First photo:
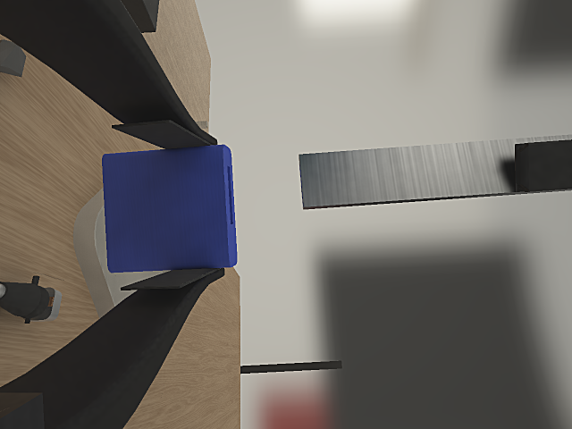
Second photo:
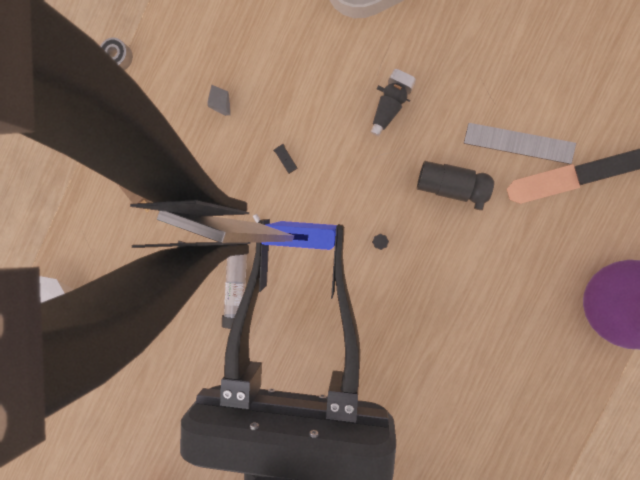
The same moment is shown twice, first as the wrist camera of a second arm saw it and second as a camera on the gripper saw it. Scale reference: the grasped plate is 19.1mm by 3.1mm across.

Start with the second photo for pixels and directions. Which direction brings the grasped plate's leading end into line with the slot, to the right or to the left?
right
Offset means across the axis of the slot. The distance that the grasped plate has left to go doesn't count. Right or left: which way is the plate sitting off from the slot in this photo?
left
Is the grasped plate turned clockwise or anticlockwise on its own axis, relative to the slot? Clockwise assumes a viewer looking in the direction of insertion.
clockwise
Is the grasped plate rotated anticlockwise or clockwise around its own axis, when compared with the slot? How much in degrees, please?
clockwise, 15°
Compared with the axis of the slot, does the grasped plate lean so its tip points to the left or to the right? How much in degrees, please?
0°
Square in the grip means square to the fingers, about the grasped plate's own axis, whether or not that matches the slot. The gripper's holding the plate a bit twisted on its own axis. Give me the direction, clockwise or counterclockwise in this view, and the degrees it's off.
Clockwise, 21°
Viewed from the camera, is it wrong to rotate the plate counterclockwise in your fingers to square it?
No
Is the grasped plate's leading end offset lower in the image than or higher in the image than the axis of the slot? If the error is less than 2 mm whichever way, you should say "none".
higher
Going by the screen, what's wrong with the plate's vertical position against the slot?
It's high
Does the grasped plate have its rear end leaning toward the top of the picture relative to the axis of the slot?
yes
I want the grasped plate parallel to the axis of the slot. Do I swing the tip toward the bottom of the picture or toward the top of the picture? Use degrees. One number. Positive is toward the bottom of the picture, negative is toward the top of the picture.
-5
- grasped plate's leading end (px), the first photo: [300, 181]
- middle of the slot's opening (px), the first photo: [230, 195]
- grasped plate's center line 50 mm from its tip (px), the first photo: [446, 171]
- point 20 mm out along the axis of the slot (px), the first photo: [288, 191]
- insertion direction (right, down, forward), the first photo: [-0.99, 0.06, 0.10]
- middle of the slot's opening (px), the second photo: [290, 236]
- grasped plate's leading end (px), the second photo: [275, 232]
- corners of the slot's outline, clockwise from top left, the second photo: [273, 231], [308, 234], [308, 241], [272, 238]
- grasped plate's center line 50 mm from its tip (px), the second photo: [244, 229]
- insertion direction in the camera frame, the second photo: [0.12, -0.10, 0.99]
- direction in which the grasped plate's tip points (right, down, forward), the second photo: [0.12, 0.00, 0.99]
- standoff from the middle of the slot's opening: 23.9 mm
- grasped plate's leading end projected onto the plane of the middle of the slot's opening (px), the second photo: [285, 228]
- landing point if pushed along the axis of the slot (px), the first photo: [232, 186]
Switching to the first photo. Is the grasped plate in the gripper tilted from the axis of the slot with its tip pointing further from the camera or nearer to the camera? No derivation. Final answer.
nearer
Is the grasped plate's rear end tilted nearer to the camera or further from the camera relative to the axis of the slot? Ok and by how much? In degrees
further, 5°
